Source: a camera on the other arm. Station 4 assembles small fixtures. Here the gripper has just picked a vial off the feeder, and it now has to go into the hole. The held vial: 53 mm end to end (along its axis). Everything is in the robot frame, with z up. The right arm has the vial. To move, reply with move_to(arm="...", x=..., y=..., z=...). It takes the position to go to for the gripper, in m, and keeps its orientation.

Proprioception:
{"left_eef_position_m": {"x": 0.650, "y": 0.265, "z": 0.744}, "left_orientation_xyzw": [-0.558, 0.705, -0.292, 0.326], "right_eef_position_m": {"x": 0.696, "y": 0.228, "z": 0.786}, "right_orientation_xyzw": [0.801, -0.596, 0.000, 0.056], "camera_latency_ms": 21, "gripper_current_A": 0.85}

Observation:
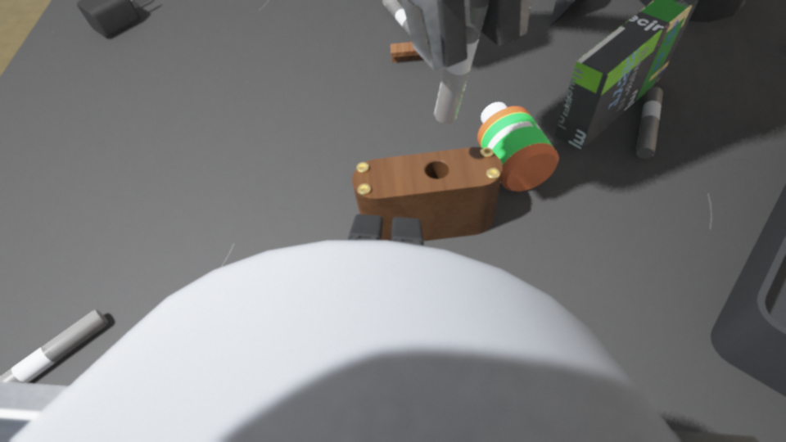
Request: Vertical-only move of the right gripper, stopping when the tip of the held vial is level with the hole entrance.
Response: move_to(arm="right", x=0.696, y=0.228, z=0.755)
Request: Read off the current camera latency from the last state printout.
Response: 21 ms
